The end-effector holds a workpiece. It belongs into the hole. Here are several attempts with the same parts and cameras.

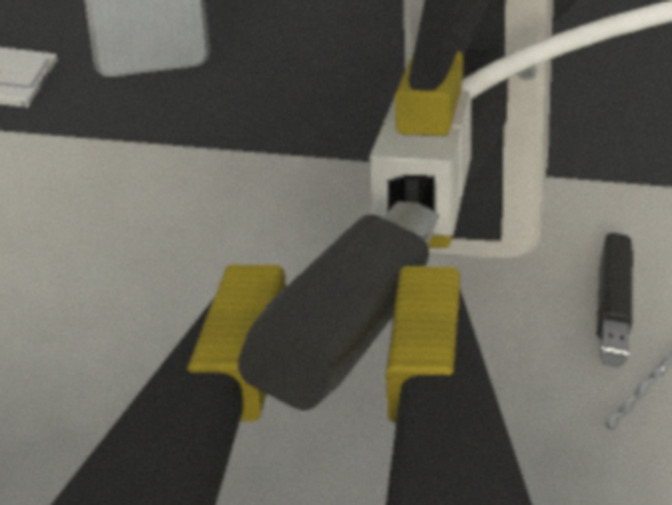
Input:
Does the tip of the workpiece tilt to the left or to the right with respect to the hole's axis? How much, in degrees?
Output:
12° right
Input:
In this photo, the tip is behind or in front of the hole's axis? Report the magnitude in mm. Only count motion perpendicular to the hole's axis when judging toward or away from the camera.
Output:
0.7 mm in front
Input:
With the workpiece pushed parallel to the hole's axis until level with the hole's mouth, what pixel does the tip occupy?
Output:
(421,196)
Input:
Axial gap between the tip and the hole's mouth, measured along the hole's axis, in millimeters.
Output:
9.5 mm

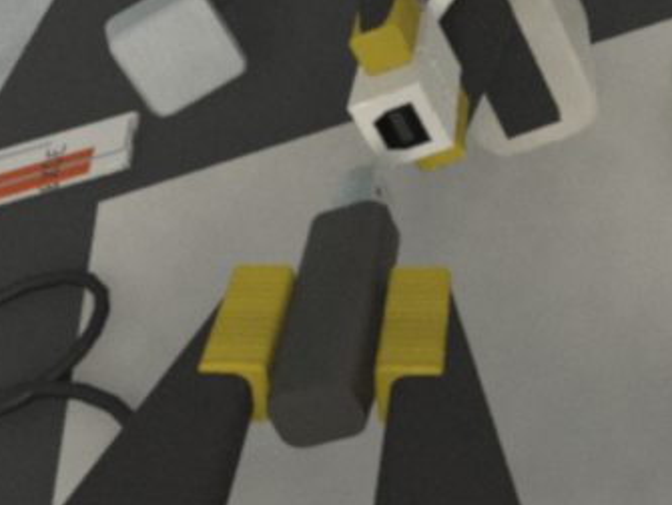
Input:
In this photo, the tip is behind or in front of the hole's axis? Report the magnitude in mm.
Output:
1.3 mm in front
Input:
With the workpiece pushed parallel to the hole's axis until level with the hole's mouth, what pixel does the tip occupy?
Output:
(379,118)
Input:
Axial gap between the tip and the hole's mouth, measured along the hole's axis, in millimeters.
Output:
20.4 mm

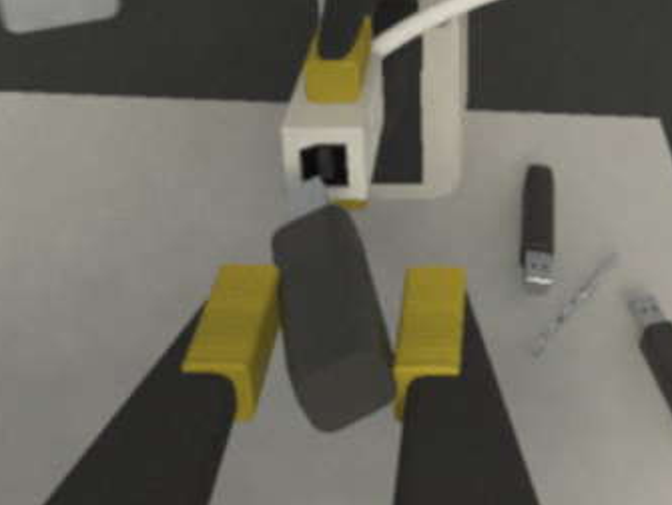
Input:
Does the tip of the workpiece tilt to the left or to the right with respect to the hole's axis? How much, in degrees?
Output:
13° left
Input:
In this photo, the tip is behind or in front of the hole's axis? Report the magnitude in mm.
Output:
1.6 mm in front
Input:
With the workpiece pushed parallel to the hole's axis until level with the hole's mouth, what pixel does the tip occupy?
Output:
(322,157)
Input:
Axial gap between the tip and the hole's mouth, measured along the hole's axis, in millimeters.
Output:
14.3 mm

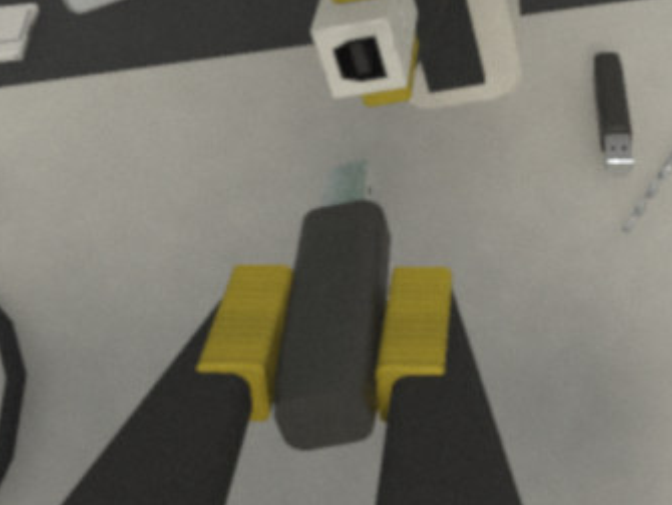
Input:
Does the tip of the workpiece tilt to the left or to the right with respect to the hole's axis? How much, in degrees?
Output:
2° left
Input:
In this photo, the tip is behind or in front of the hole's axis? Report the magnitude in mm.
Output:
6.2 mm behind
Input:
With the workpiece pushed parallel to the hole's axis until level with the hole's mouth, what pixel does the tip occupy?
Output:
(369,91)
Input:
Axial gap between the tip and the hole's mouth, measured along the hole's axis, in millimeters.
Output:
27.5 mm
